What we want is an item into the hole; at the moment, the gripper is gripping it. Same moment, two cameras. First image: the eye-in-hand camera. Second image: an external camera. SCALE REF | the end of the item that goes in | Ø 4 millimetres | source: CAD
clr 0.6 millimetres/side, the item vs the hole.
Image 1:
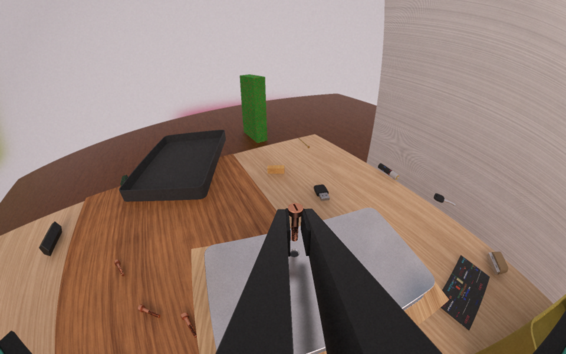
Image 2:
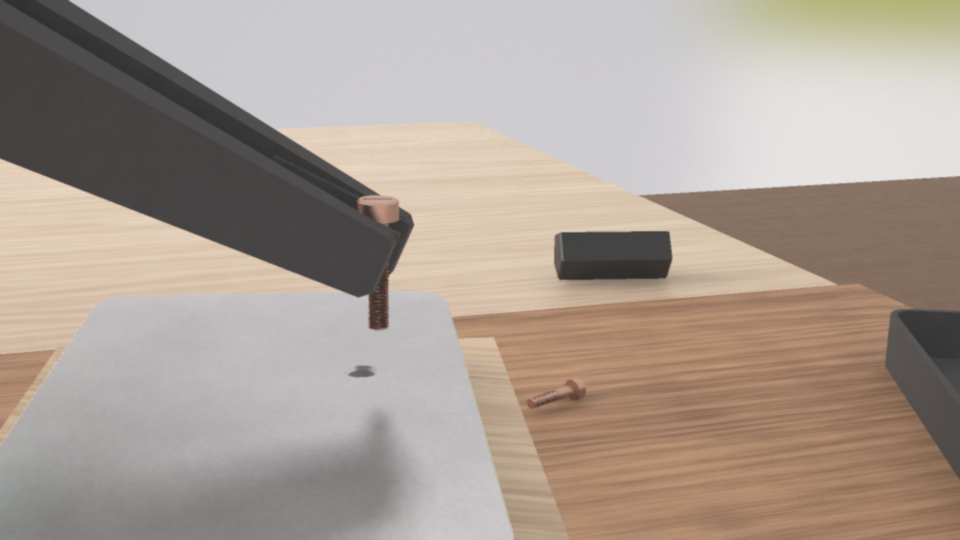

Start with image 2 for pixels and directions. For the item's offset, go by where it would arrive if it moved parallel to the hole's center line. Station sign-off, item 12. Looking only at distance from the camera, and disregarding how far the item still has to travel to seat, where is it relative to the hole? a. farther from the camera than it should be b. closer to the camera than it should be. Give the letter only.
b
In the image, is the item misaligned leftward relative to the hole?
No
